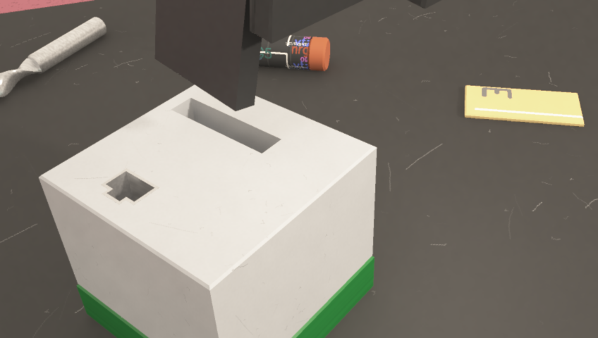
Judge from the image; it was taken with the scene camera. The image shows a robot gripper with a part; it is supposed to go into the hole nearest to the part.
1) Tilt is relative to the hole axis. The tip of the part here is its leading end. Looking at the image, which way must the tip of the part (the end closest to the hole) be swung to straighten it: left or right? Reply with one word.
right
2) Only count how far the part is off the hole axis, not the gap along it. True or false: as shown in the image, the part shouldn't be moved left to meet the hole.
True
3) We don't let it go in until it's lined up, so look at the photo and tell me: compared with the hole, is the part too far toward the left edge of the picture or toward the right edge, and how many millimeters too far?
Toward the left edge, 4 mm
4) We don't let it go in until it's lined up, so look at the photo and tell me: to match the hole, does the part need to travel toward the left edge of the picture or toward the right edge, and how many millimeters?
Toward the right edge, 4 mm
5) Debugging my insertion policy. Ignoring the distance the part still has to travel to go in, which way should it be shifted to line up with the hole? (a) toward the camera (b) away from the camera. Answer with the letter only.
b
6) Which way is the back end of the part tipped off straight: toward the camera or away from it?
The back end is tipped away from the camera.
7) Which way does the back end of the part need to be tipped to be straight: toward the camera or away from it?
The back end needs to be tipped toward the camera.
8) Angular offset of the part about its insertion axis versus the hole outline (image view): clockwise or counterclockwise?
clockwise
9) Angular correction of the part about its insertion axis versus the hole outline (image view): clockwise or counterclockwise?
counterclockwise
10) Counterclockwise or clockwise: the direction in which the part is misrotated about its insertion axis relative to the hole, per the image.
clockwise
